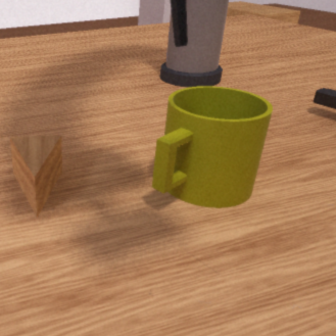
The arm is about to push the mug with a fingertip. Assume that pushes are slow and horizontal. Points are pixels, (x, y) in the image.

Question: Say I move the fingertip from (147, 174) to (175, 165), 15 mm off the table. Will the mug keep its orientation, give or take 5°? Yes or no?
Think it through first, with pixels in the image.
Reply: In the image, it goes mostly right.
The center of mass is at (205, 152). Projected to the push's height, it's at (202, 170).
The push's line passes above the center of mass.
Pushing right, above the center of mass, turns it clockwise.
Answer: No
